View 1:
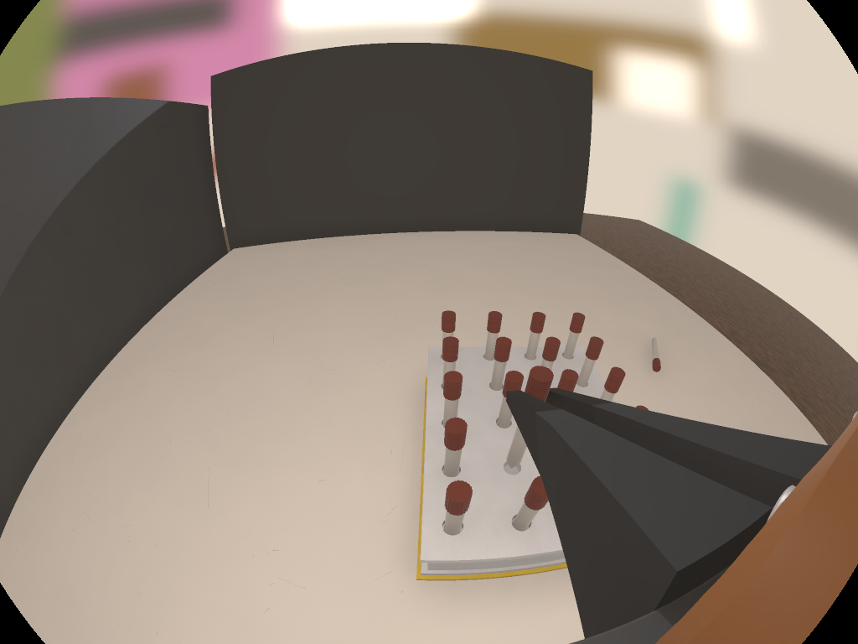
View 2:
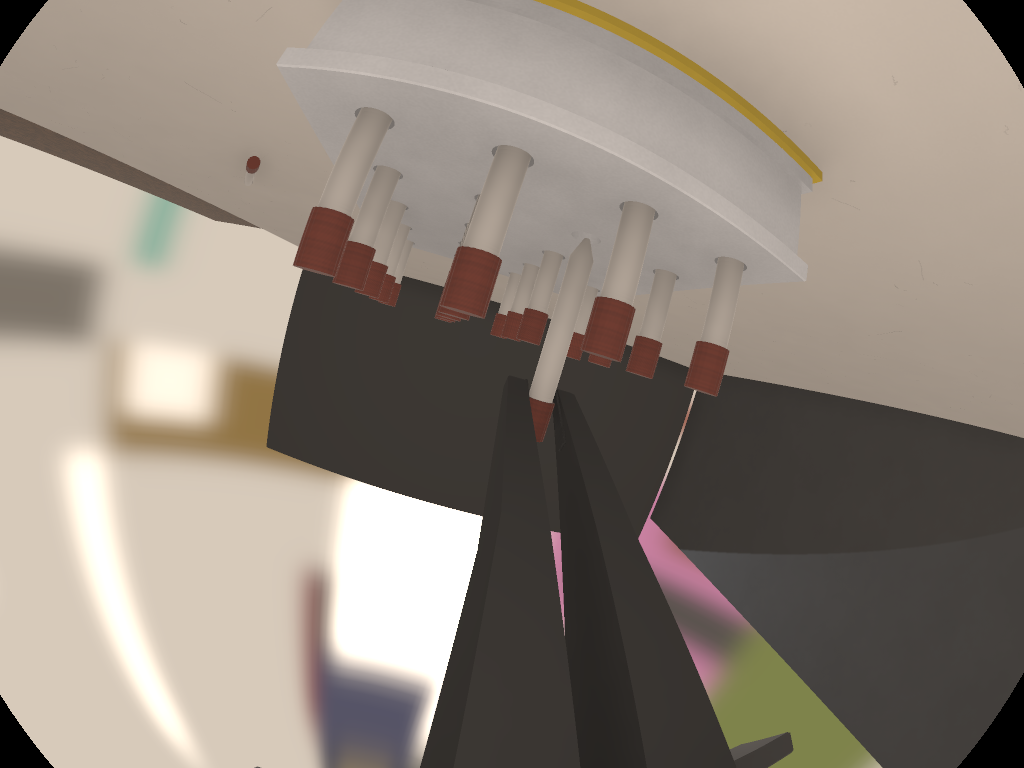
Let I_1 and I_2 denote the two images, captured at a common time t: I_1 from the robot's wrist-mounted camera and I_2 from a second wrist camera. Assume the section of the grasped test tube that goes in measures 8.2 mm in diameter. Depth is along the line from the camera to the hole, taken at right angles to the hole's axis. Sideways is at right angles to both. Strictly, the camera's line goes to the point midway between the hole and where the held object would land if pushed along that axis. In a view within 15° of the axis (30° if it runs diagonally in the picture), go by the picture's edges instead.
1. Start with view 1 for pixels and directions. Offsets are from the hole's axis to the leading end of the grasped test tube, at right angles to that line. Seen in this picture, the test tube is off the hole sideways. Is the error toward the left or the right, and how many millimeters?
Toward the left, 0.8 mm

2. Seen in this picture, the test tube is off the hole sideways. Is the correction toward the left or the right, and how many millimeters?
Toward the right, 0.8 mm
